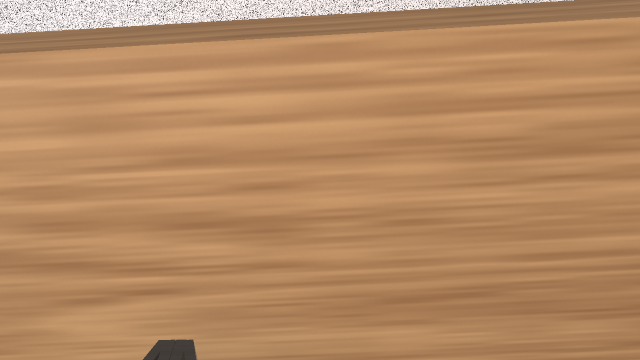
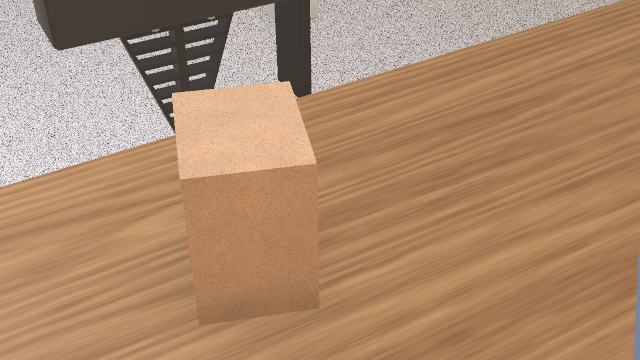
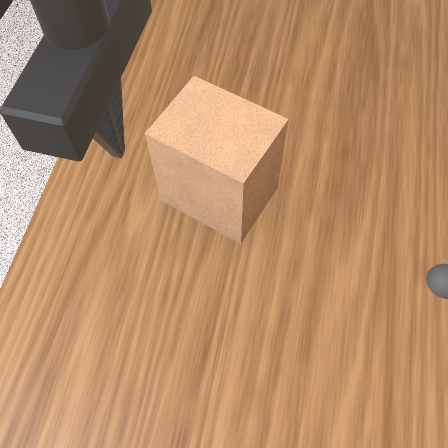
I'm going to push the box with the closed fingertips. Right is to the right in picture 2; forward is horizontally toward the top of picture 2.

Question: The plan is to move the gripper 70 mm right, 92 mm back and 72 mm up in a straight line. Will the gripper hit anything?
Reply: Yes.
